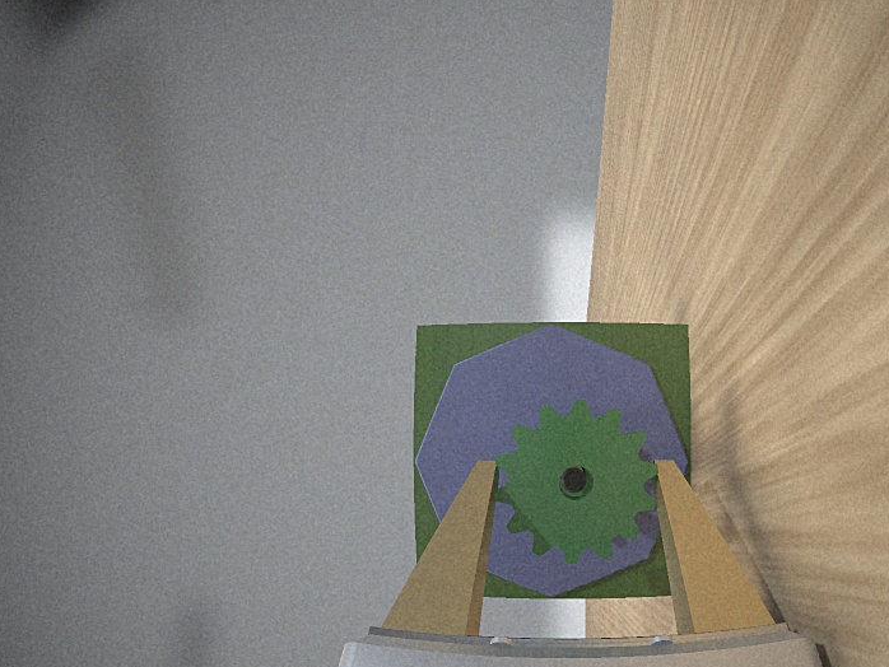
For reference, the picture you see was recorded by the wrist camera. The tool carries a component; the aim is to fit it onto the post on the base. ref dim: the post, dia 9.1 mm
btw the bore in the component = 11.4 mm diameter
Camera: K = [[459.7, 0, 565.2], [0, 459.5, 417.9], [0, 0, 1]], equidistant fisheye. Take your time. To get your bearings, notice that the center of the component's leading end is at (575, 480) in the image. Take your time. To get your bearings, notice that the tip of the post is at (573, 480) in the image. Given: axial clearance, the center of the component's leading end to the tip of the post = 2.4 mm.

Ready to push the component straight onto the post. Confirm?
Yes. It's lined up and straight, so slide it straight on.
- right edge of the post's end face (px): (583, 480)
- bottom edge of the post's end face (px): (573, 490)
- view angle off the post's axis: 5 deg
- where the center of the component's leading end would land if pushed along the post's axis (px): (575, 479)
